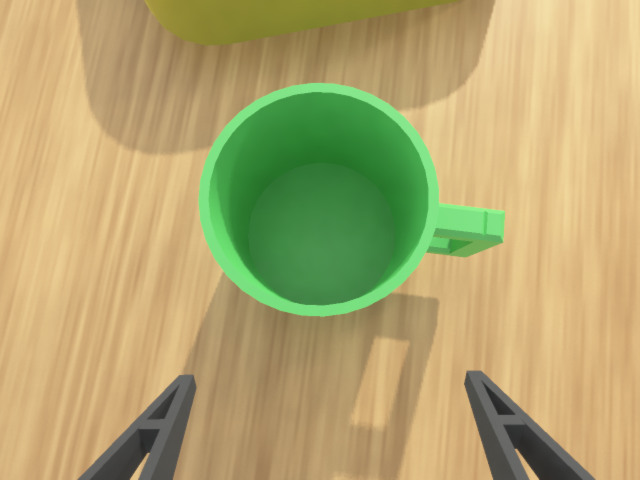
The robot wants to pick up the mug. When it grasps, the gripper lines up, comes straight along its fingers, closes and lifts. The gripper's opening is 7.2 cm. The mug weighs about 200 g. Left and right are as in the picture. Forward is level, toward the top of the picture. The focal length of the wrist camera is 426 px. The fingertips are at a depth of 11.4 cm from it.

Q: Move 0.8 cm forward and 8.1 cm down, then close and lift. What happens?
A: The fingers miss it, and close on air.
